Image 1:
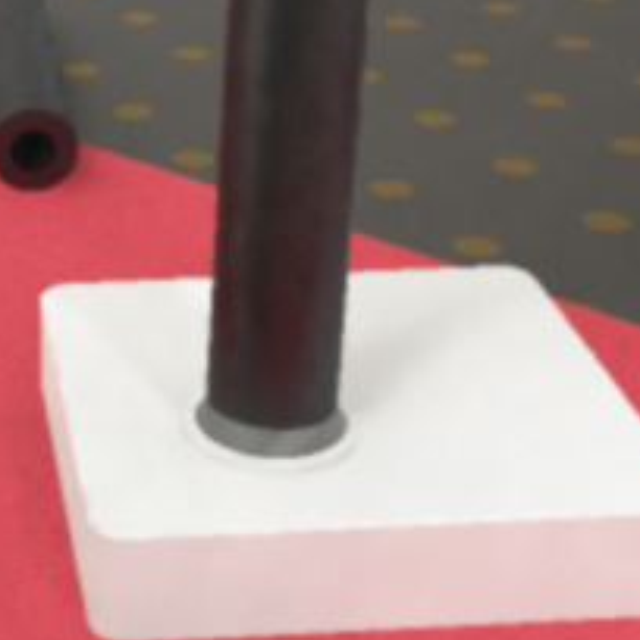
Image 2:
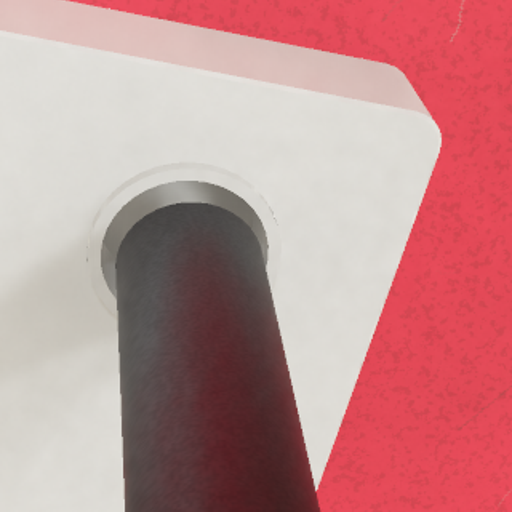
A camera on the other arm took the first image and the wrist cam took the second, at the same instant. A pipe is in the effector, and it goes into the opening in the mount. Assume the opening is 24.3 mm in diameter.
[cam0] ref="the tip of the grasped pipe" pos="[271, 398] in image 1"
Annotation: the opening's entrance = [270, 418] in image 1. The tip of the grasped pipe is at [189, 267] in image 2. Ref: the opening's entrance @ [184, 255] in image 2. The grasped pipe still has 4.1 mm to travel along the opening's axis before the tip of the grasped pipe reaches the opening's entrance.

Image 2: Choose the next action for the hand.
Swing the pipe's tail end 2 deg right, pivoting on its tip. Then slide it straight in.
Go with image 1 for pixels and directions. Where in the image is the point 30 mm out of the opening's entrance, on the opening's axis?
[278, 249]
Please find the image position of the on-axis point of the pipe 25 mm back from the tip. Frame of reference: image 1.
[281, 253]
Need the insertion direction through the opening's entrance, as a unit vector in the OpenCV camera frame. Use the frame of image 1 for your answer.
[0.02, 0.94, 0.35]
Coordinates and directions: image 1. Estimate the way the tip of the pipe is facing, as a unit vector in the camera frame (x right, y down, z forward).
[-0.01, 0.95, 0.32]
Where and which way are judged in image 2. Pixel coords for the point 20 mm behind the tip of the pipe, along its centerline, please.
[199, 347]
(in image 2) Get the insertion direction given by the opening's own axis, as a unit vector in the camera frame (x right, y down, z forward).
[0.00, -0.42, 0.91]
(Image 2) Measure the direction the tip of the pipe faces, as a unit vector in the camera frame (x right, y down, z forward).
[0.03, -0.44, 0.90]
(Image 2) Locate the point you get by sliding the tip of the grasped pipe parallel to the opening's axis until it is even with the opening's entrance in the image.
[186, 252]
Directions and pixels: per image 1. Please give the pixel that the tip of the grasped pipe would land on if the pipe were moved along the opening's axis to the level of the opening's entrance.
[270, 420]
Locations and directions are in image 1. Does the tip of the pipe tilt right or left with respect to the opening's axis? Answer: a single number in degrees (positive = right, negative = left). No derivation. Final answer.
-1
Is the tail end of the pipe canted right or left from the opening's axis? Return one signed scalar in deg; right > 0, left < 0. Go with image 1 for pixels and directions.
+1
